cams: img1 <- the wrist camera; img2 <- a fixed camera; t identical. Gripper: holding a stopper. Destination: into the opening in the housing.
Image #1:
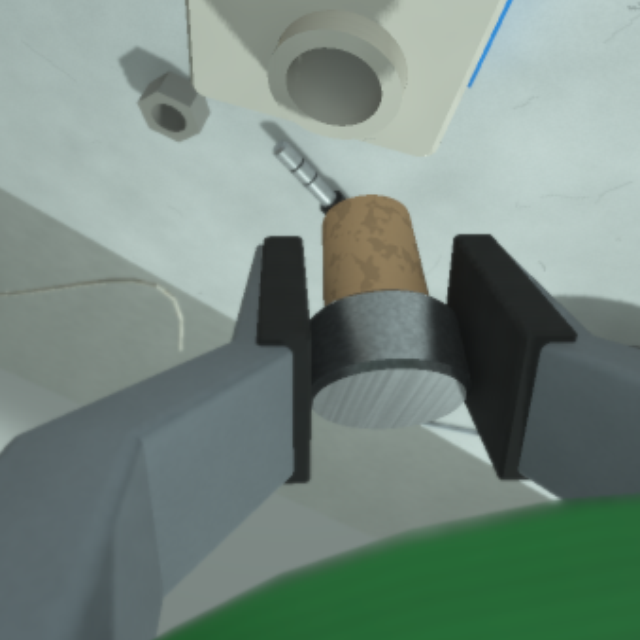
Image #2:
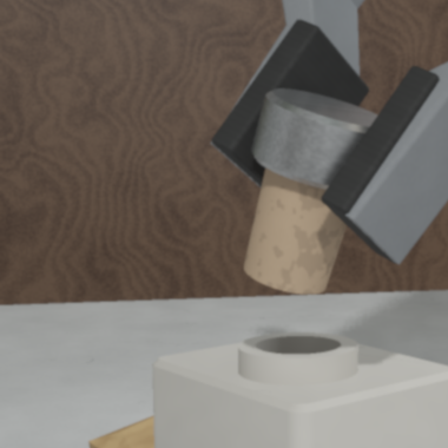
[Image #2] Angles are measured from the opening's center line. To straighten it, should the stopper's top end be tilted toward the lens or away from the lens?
Away from the lens, 10 degrees.
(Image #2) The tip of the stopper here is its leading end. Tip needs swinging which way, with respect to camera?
Toward the camera.
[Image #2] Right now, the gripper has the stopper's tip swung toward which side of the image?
Left
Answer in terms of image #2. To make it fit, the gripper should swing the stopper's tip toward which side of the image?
Right
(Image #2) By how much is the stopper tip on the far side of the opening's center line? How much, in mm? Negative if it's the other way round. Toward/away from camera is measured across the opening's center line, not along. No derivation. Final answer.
-18.2
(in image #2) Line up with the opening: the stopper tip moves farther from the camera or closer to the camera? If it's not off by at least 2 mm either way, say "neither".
farther
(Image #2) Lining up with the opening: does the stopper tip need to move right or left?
right
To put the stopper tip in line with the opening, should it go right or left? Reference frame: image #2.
right
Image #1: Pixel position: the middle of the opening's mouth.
[333, 89]
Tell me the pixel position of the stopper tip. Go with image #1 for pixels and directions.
[365, 224]
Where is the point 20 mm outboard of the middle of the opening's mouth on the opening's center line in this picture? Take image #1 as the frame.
[303, 170]
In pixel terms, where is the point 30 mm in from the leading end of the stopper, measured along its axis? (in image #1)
[385, 378]
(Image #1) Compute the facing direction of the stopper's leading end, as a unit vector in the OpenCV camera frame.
[-0.01, -0.78, 0.62]
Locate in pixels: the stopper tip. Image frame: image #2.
[285, 277]
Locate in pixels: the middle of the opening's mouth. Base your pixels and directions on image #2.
[298, 344]
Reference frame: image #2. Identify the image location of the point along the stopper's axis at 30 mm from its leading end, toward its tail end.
[326, 127]
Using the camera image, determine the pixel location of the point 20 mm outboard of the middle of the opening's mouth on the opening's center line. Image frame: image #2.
[297, 250]
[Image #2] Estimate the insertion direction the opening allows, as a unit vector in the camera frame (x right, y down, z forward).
[-0.01, 0.99, 0.15]
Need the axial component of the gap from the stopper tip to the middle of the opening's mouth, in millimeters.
17.3 mm
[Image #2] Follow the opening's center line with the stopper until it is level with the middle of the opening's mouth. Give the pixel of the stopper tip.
[285, 365]
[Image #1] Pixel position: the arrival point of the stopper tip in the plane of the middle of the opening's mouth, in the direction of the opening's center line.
[384, 156]
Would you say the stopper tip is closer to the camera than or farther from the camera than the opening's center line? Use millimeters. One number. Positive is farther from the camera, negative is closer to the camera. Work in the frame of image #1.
+12.9
